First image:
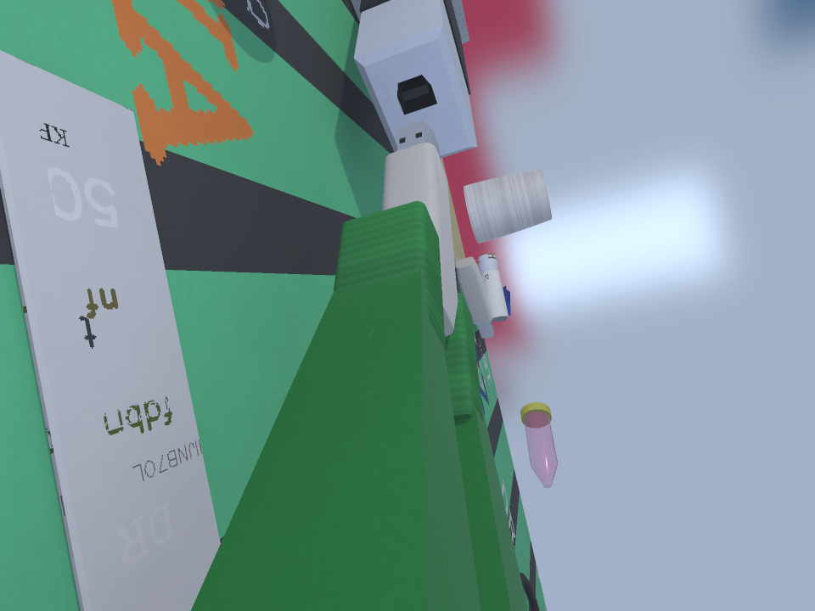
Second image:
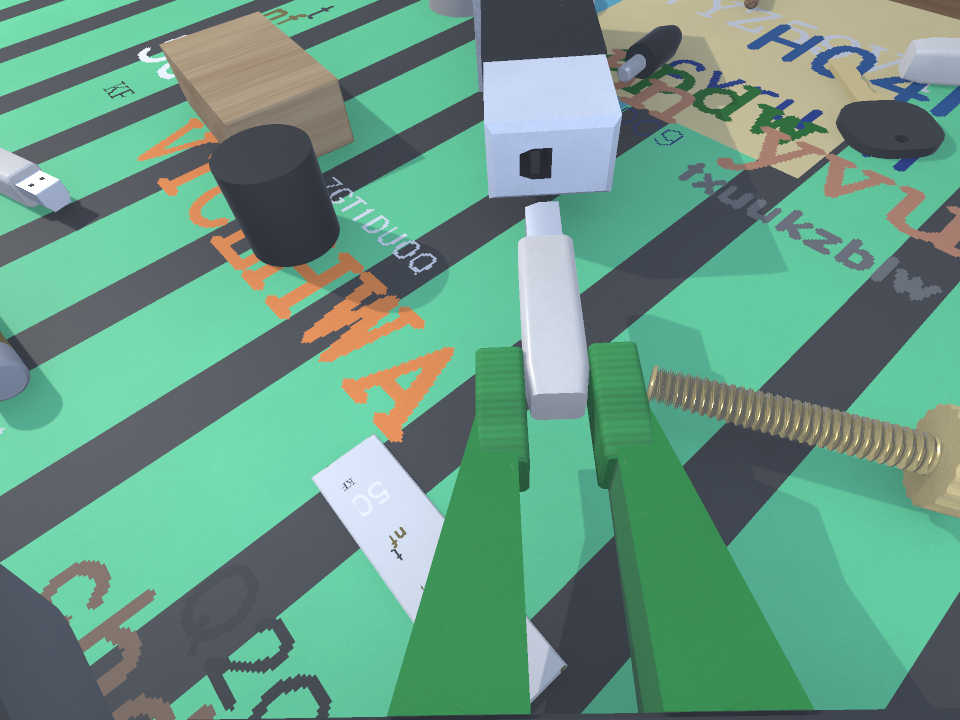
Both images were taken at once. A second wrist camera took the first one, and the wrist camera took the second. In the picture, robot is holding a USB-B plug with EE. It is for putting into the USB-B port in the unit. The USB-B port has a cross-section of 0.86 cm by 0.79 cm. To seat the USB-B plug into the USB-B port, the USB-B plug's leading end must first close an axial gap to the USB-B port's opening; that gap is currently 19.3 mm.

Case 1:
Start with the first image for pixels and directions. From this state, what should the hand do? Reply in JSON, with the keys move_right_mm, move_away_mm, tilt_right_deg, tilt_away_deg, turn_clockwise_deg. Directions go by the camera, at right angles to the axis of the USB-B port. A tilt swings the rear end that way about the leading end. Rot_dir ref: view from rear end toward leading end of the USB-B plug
{"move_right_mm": 0.0, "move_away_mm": -0.1, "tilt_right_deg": 0, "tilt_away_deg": 1, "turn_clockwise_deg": 0}

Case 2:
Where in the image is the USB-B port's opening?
[415, 94]

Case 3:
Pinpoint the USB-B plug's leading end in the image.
[416, 138]

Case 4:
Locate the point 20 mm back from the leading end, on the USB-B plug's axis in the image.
[417, 195]

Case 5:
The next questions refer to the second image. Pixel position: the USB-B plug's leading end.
[541, 215]

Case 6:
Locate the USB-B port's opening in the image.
[535, 164]

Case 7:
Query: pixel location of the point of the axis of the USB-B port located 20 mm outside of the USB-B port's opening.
[541, 217]

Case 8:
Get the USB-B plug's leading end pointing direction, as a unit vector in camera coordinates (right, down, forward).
[0.00, -0.81, 0.59]

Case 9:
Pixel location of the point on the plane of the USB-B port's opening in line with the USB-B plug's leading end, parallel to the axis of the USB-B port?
[536, 164]

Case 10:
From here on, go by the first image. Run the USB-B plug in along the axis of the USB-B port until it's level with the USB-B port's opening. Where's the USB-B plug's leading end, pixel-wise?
[415, 95]
